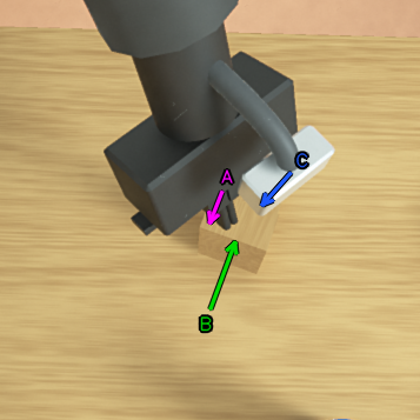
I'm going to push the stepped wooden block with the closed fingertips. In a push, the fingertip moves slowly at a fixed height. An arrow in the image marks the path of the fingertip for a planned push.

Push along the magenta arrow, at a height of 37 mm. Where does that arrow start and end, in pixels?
From (221, 192) to (210, 222)

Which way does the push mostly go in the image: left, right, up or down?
down

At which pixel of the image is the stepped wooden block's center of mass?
(239, 226)

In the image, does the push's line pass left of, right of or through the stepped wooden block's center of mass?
Left of it

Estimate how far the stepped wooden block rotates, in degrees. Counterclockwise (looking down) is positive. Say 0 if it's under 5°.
26
